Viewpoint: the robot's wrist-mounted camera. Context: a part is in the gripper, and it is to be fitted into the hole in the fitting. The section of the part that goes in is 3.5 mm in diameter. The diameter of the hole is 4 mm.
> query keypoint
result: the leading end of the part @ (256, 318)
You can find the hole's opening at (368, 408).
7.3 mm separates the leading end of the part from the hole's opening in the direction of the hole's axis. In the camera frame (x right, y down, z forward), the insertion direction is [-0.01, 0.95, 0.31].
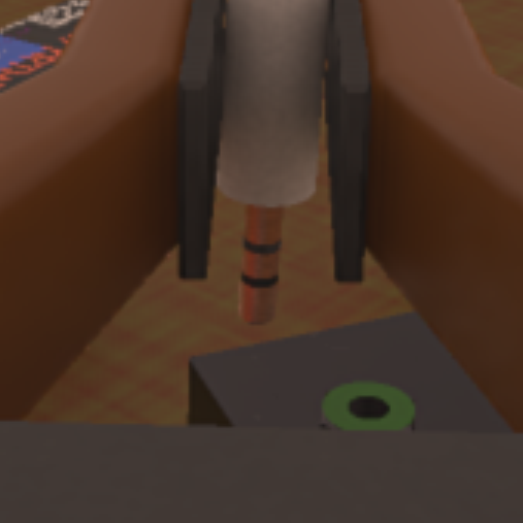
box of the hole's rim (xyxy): [347, 396, 389, 420]
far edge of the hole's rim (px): (368, 396)
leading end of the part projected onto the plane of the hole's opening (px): (255, 385)

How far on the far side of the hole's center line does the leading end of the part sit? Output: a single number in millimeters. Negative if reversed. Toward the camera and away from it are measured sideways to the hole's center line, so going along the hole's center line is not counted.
3.0

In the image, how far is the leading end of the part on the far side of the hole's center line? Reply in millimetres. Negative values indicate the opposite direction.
3.0
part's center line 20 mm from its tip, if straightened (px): (260, 123)

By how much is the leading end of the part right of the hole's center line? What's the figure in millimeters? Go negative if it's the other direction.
-10.8

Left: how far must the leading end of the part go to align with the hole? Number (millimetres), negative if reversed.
-10.8

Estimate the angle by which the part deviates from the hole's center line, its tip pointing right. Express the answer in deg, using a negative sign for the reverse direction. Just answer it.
-2.6

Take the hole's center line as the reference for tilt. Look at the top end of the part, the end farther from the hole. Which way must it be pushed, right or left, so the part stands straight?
Left

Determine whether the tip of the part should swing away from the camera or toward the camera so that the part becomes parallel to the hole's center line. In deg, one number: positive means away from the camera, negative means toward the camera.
0.1
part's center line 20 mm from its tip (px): (270, 123)
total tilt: 2.6 degrees
